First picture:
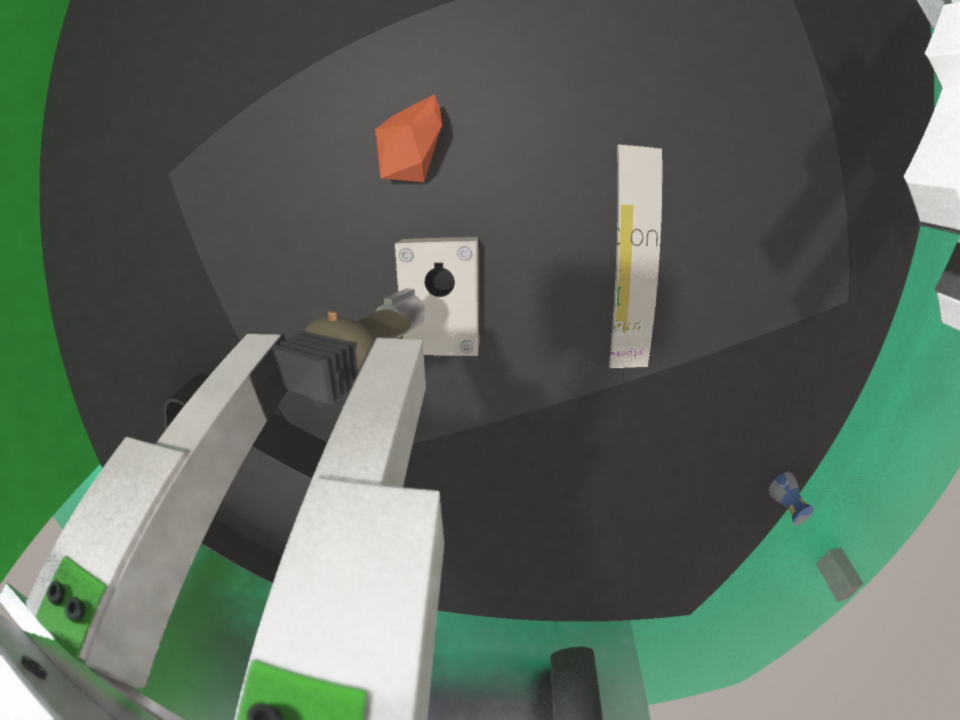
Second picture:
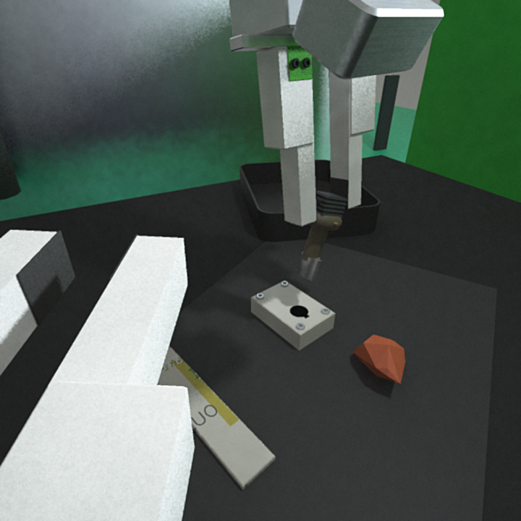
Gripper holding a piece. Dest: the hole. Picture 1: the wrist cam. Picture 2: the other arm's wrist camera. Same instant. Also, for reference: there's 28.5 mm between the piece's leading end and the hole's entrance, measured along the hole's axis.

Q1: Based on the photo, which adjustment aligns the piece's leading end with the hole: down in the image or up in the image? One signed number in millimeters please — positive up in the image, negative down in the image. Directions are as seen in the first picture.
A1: +4.4
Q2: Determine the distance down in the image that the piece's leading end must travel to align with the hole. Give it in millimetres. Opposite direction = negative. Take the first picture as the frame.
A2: -4.4
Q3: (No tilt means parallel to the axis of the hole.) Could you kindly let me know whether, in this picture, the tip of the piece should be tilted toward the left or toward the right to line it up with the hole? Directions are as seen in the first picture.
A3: The tip should be tilted toward the left.
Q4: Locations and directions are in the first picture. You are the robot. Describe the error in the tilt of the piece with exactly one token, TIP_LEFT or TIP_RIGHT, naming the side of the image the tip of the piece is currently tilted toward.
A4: TIP_RIGHT
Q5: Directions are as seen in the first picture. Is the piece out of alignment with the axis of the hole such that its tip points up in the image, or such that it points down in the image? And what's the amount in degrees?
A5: Down, 1°
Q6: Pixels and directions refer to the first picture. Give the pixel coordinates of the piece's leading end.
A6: (411, 309)
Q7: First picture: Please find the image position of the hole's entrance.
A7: (439, 282)
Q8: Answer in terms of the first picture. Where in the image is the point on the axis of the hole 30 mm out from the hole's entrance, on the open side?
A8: (428, 300)
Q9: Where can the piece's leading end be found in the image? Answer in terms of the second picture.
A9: (304, 275)
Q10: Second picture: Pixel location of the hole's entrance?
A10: (299, 311)
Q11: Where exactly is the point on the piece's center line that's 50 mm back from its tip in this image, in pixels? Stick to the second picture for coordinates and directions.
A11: (325, 213)
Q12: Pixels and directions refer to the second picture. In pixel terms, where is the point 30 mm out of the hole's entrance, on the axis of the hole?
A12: (301, 279)
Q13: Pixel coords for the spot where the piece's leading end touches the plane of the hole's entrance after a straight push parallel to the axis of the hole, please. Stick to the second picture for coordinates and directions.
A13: (301, 304)
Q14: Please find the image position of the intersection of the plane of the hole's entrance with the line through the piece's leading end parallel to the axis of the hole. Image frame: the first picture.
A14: (424, 291)
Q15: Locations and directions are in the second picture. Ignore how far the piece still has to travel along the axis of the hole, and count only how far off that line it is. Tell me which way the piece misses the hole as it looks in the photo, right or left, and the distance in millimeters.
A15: Right, 1.9 millimeters
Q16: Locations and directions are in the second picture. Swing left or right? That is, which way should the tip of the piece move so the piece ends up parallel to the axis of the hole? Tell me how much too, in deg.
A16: Right, 13°
